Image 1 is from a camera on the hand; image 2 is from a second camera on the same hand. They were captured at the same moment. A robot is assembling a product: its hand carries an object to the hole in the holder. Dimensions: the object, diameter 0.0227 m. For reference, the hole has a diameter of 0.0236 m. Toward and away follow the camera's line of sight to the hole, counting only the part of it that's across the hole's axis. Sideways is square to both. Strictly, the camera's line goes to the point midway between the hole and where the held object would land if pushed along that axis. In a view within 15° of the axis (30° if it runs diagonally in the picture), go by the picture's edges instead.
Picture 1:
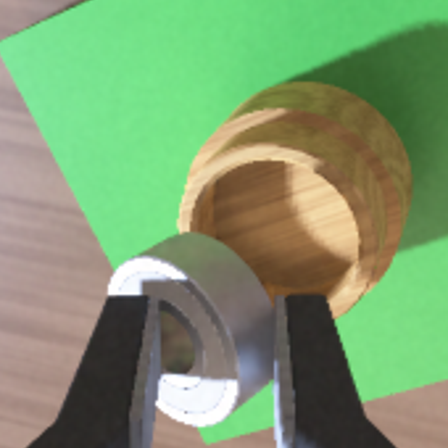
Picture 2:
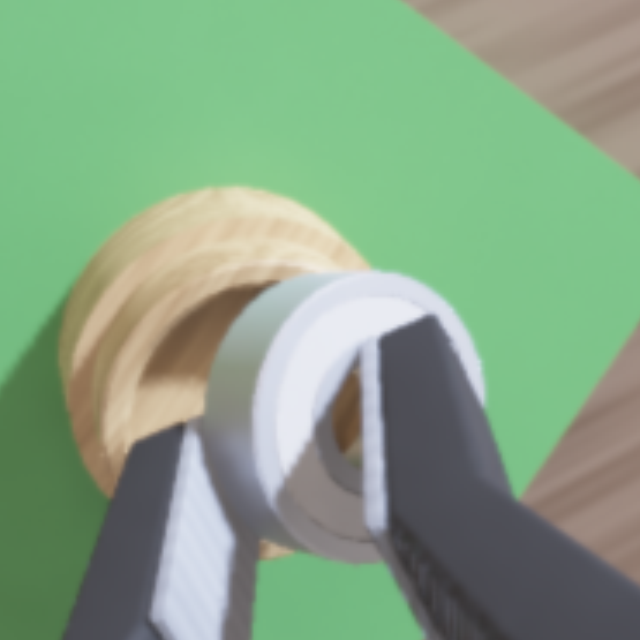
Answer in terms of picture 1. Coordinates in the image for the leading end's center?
(212, 314)
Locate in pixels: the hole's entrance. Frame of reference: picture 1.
(275, 240)
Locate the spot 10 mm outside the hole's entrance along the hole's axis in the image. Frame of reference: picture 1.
(256, 274)
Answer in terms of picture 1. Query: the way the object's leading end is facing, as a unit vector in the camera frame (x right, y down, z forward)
[0.60, -0.27, 0.75]
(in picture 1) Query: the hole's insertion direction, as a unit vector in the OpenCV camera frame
[0.22, -0.29, 0.93]
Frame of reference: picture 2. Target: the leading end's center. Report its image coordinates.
(322, 409)
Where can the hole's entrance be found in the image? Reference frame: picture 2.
(261, 413)
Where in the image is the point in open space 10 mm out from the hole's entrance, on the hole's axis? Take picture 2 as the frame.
(284, 454)
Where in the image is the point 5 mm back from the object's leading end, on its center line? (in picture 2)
(357, 413)
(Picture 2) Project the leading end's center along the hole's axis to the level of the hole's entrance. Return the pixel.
(285, 354)
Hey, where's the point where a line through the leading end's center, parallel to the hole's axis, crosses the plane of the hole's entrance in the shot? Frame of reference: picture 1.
(244, 261)
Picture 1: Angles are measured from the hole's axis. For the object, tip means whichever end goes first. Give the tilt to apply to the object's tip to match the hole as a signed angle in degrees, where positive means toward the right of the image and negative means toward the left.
-20°
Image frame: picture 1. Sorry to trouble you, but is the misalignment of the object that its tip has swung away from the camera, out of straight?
No
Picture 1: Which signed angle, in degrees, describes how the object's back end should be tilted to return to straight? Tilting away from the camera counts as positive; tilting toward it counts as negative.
-14°
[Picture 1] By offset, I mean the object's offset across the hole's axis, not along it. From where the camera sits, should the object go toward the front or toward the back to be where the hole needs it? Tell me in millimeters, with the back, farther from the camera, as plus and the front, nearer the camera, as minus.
-5.5 mm
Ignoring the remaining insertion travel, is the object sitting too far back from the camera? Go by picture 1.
Yes.
